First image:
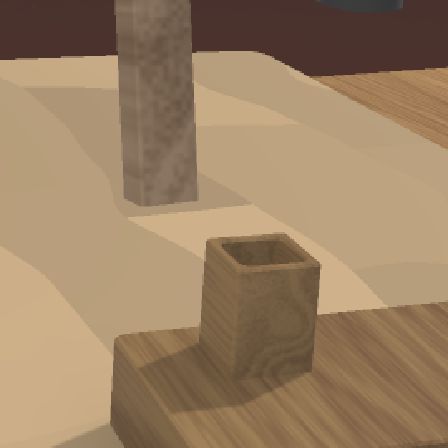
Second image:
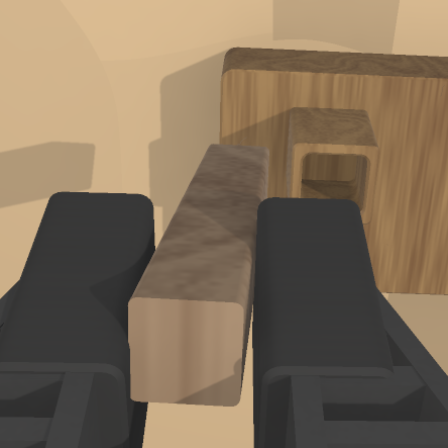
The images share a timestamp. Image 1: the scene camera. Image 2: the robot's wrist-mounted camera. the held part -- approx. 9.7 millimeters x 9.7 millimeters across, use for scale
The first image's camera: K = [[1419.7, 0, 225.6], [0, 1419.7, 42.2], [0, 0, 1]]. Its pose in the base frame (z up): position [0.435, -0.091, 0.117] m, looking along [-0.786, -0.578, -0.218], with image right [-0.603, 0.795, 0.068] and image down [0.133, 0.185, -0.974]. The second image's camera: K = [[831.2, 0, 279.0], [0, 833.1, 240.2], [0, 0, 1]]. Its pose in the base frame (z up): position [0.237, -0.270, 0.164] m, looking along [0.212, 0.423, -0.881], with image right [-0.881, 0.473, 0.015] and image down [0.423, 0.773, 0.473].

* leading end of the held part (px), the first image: [160, 199]
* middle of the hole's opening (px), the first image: [262, 250]
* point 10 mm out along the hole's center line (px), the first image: [267, 191]
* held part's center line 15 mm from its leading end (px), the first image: [156, 105]
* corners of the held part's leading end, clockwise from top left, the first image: [122, 197], [179, 191], [200, 200], [141, 207]
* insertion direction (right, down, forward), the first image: [-0.07, 0.97, 0.22]
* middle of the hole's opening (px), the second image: [333, 185]
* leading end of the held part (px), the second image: [237, 175]
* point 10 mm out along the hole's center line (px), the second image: [337, 211]
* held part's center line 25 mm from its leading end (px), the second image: [224, 219]
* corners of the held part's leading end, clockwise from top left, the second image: [208, 143], [269, 146], [266, 206], [206, 202]
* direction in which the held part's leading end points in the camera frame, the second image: [0.02, -0.31, 0.95]
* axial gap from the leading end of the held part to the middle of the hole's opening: 8.1 mm
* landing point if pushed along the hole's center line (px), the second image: [239, 155]
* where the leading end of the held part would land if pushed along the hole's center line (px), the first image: [158, 247]
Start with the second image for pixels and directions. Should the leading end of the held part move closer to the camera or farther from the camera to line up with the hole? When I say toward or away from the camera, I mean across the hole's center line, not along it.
farther
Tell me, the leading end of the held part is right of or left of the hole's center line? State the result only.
left
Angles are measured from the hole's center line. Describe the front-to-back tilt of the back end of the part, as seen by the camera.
Leaning toward the camera
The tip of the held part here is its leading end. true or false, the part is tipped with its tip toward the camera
false
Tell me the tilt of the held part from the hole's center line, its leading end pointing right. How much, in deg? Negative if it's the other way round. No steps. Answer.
+1.4
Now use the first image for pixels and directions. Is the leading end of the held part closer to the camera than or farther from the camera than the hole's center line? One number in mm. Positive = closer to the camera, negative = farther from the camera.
+1.8
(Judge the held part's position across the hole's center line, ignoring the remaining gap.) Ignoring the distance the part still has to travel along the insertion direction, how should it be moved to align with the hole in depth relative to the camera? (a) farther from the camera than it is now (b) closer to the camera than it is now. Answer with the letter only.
a
